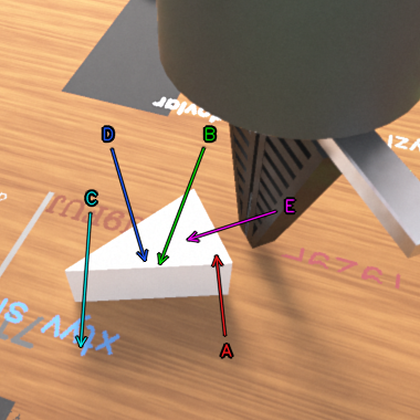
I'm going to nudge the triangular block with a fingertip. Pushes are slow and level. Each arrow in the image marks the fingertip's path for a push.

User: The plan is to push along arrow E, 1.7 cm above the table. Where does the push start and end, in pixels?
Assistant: From (275, 211) to (188, 239)

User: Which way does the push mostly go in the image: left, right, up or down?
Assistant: left

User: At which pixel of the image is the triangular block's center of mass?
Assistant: (165, 255)

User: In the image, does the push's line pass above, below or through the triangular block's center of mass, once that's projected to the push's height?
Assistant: Through it

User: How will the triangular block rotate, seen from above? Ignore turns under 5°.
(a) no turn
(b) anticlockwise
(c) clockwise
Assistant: a
